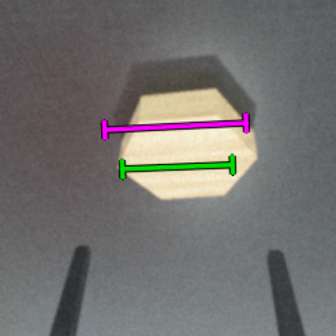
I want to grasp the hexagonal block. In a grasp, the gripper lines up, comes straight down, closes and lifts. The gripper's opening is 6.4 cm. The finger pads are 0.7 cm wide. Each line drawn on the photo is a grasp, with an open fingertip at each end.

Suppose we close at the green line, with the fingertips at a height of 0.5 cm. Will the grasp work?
No
